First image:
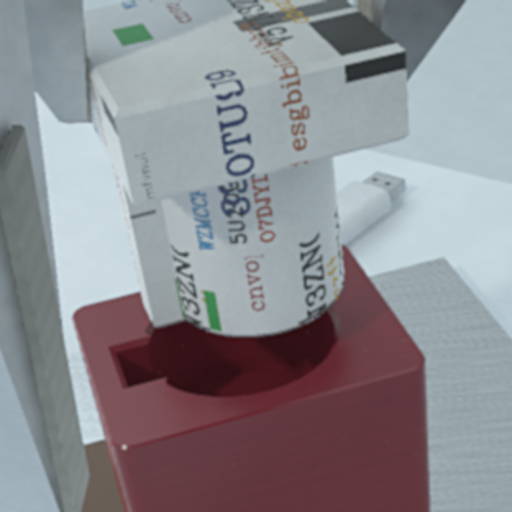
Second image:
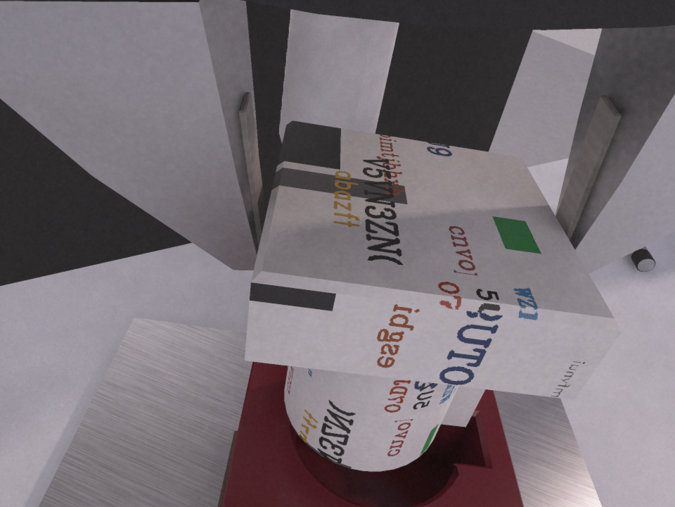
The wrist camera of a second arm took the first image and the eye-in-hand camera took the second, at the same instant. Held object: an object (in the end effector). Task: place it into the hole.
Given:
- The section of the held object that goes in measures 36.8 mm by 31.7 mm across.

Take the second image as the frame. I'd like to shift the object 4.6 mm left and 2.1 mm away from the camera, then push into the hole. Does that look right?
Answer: Not yet. That move goes the wrong way. Shift the object 4.6 mm right and 2.1 mm away from the camera. Then guide it straight in.
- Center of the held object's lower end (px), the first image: (259, 291)
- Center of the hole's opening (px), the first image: (240, 334)
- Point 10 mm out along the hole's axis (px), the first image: (232, 289)
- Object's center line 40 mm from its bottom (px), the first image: (228, 80)
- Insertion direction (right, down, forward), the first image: [0.09, 0.73, 0.67]
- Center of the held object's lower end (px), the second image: (361, 401)
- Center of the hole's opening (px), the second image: (377, 424)
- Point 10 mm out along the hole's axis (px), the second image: (387, 394)
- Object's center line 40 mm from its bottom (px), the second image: (408, 245)
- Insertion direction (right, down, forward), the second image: [-0.16, 0.79, 0.59]
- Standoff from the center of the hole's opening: 7.6 mm
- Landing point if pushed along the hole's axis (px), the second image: (354, 424)
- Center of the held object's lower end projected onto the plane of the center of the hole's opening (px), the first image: (264, 325)
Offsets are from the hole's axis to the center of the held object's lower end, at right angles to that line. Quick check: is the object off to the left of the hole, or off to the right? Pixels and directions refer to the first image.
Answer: It's off to the right.
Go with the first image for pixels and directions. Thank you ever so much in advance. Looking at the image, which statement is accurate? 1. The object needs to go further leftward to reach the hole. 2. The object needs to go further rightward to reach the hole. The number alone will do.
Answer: 1
